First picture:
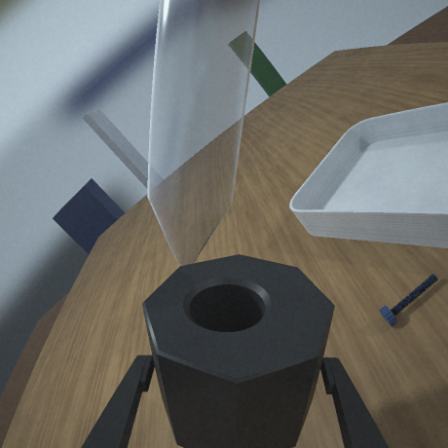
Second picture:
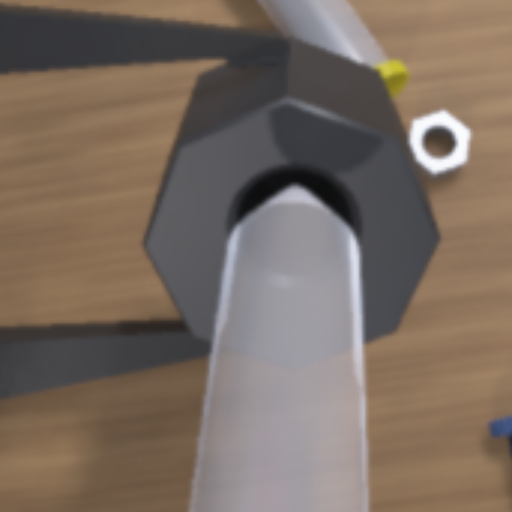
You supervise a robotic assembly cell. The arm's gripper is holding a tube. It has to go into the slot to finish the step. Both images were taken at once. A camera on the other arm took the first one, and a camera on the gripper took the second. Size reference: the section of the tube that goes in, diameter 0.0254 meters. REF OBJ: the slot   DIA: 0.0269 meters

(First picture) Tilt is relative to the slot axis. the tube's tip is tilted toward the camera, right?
no
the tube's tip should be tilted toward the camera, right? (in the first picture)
yes
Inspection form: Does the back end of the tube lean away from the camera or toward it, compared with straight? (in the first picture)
The back end leans 2° toward the camera.
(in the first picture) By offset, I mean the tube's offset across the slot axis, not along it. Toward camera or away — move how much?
2.1 mm toward the camera.
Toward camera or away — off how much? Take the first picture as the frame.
2.1 mm away from the camera.
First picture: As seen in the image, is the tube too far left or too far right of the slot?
Too far left
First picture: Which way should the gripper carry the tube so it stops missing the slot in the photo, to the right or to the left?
It should carry it to the right.
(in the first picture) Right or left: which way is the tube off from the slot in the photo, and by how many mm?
Left, 13.4 mm
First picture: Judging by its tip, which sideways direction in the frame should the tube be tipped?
Right
